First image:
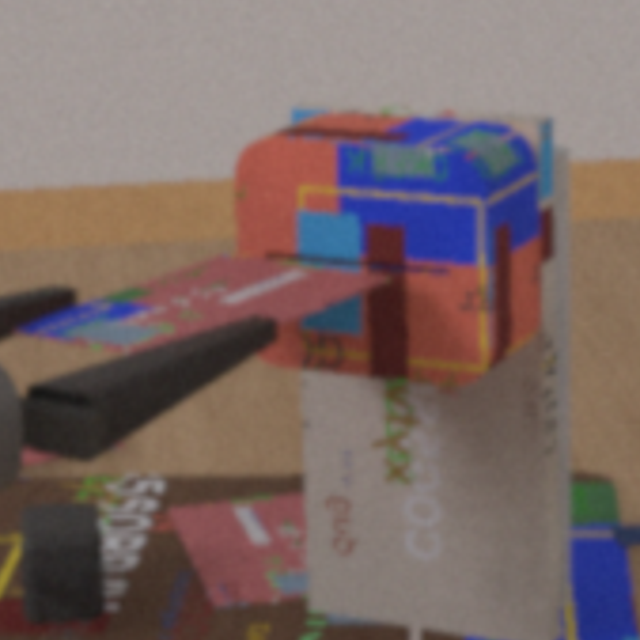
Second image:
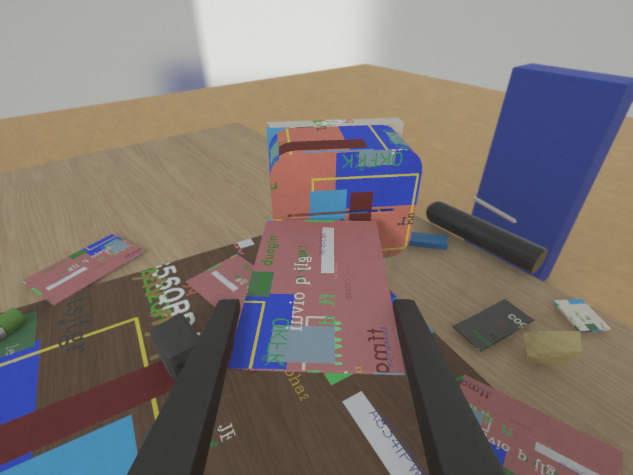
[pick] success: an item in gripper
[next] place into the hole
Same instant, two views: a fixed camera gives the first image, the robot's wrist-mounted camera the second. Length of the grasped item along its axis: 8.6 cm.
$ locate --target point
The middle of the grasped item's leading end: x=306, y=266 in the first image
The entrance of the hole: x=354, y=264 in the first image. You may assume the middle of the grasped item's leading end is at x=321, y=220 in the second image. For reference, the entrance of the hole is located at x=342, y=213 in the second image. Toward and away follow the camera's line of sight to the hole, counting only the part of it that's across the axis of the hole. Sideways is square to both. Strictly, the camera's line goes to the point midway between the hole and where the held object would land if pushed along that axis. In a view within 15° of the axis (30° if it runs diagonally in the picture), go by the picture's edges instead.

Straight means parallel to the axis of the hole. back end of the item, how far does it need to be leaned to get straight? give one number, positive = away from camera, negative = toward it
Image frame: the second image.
+2°
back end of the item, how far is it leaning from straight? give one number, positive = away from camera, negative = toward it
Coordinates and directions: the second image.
-2°
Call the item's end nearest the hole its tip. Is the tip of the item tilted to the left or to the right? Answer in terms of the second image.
The tip is tilted to the right.
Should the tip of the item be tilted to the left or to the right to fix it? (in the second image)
The tip should be tilted to the left.
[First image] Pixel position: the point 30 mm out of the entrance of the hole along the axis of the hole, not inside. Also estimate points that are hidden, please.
x=303, y=292
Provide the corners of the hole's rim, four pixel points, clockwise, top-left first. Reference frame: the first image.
x=265, y=253, x=445, y=270, x=445, y=275, x=266, y=258
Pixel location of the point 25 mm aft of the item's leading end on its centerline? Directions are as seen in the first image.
x=250, y=287
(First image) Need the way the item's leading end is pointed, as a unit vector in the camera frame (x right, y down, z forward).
[0.58, -0.15, 0.80]
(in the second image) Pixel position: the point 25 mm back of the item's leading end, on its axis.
x=320, y=250
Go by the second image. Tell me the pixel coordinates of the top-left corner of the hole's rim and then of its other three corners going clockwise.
x=290, y=215, x=393, y=209, x=392, y=211, x=290, y=217
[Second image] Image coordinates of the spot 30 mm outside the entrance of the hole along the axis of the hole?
x=354, y=248
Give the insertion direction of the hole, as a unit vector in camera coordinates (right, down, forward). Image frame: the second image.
[-0.12, -0.57, 0.82]
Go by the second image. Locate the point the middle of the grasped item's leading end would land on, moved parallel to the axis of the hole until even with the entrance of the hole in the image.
x=319, y=214
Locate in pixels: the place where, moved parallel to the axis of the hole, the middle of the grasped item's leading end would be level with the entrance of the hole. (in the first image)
x=315, y=261
